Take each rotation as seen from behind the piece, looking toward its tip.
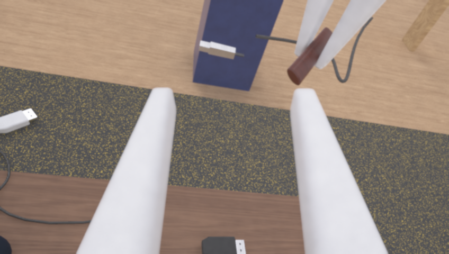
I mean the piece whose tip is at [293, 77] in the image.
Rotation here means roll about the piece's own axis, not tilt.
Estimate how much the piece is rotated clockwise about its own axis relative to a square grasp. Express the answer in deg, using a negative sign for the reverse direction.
-32
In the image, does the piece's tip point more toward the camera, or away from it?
Toward
